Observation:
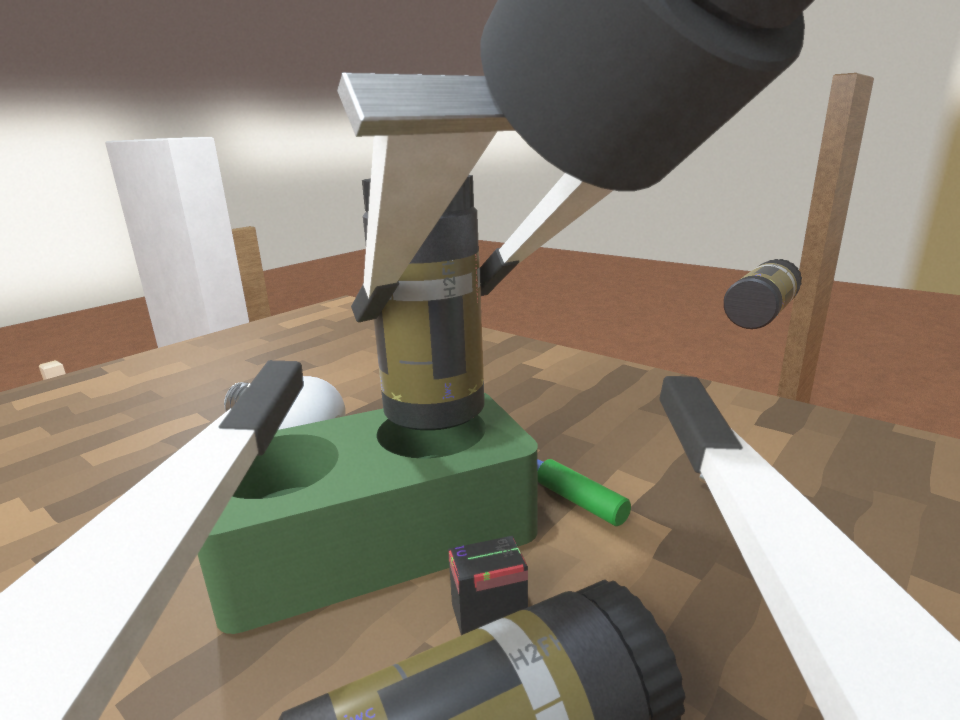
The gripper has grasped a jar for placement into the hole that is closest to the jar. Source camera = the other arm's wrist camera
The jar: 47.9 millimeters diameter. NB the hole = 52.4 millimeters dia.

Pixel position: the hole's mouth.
(431,429)
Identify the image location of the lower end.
(434,408)
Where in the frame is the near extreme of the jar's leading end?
(436,430)
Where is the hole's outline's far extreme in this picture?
(429,405)
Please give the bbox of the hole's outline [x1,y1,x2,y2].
[376, 405, 485, 458]
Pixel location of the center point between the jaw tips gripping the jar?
(423,299)
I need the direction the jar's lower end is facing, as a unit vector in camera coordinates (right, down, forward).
[0.04, 0.93, 0.36]
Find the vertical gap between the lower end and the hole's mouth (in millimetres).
10.4 mm
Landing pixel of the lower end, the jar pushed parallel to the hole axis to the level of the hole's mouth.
(435,428)
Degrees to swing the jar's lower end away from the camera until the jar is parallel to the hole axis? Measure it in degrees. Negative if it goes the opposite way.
+1
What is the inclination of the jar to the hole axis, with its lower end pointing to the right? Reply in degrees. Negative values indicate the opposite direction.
0
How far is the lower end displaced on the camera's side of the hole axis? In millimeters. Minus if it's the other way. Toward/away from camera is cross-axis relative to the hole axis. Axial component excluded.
-1.1
